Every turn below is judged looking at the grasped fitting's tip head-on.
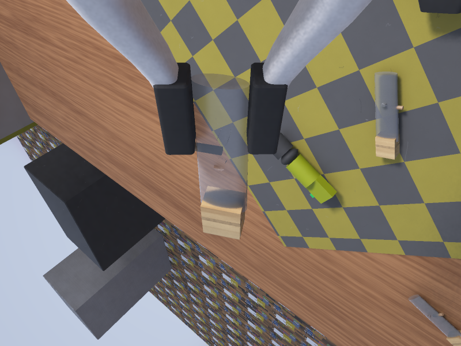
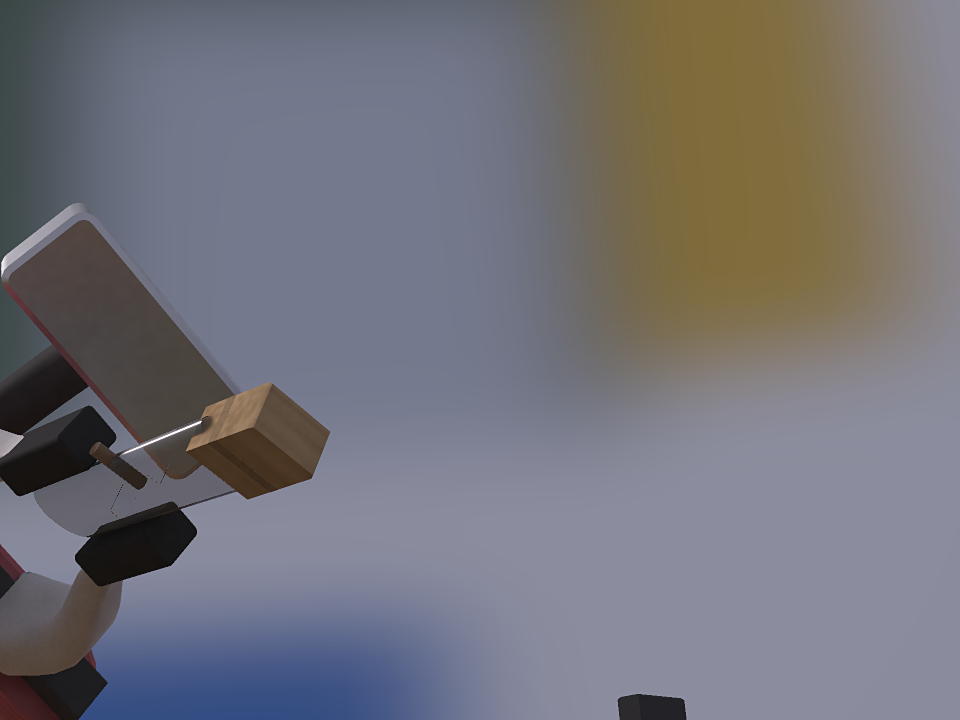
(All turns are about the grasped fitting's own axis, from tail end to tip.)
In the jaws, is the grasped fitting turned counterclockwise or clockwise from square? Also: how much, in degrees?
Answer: 15 degrees counterclockwise
